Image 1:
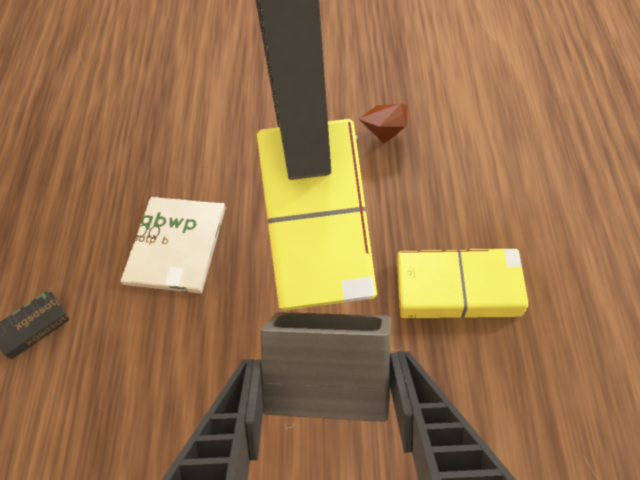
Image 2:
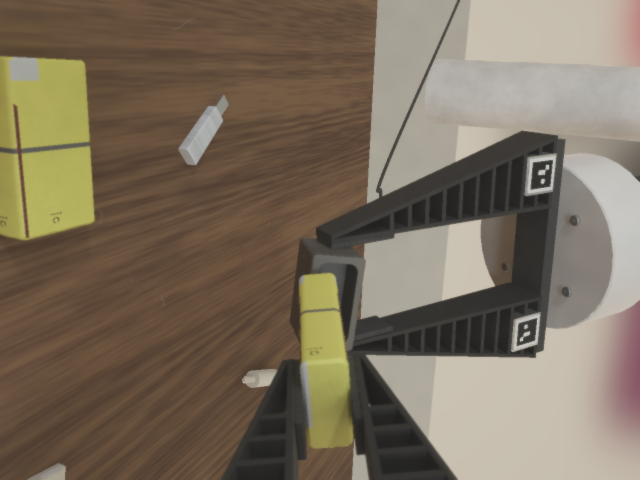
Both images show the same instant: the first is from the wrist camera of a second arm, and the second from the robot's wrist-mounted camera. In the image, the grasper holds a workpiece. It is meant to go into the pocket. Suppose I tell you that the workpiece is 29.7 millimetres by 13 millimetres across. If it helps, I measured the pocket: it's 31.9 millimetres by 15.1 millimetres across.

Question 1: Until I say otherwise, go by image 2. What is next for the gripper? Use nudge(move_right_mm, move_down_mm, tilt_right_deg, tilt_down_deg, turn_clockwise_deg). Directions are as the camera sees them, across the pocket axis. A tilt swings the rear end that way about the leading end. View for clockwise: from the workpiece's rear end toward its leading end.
nudge(6.2, -0.1, 10, -7, 13)

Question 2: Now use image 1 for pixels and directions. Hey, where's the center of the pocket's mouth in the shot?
(327, 322)

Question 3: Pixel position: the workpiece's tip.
(327, 303)

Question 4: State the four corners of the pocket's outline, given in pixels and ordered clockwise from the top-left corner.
(281, 313), (382, 317), (379, 331), (269, 327)

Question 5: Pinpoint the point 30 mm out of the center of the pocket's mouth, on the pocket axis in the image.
(327, 222)

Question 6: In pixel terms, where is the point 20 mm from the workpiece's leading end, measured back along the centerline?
(319, 239)

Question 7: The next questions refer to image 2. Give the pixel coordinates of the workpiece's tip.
(319, 310)

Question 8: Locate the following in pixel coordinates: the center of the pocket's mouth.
(333, 304)

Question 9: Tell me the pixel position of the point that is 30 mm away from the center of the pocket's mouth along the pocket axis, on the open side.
(356, 337)

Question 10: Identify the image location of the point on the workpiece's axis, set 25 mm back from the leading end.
(322, 348)

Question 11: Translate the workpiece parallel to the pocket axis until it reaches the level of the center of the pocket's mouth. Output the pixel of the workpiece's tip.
(317, 306)

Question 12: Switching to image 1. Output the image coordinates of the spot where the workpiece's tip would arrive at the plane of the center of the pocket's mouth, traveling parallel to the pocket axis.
(327, 316)

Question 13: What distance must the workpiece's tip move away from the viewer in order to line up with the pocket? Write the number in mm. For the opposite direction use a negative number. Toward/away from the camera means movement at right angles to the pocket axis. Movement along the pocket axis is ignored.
-6.2
